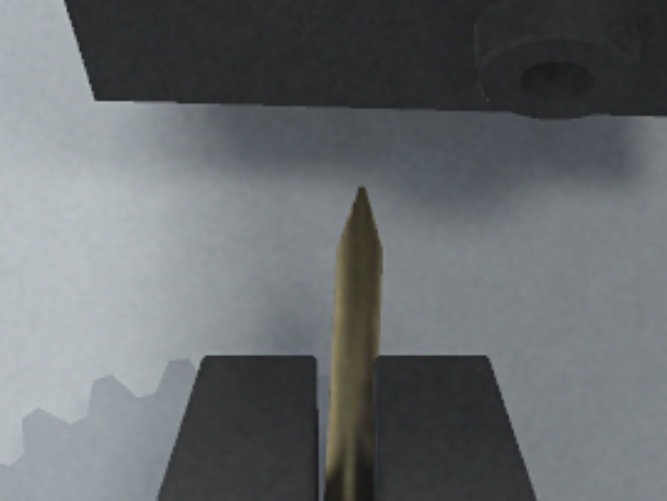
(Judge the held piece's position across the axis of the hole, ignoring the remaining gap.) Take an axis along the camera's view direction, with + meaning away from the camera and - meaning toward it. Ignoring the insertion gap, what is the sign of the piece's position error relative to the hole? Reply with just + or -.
+

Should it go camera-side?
Yes.

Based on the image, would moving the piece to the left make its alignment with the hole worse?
Yes

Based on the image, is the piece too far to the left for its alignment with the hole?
Yes

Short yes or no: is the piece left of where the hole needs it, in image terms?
Yes
